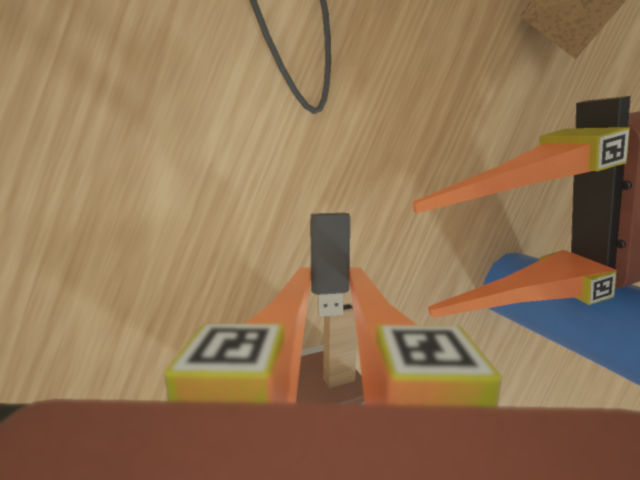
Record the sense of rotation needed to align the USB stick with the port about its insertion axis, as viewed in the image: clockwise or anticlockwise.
anticlockwise
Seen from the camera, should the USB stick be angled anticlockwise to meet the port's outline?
Yes
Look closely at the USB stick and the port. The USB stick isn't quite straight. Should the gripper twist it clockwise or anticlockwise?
anticlockwise
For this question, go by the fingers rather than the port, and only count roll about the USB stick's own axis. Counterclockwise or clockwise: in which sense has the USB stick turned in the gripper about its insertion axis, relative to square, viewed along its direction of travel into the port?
Counterclockwise
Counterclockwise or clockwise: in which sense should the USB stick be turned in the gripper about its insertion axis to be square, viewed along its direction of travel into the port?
Clockwise
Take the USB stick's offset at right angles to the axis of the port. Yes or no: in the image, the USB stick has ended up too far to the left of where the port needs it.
Yes
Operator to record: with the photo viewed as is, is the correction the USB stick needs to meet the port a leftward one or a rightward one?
Rightward
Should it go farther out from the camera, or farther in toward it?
Farther out from the camera, 7.2 mm.
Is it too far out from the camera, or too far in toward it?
Too far in toward the camera, 7.2 mm.
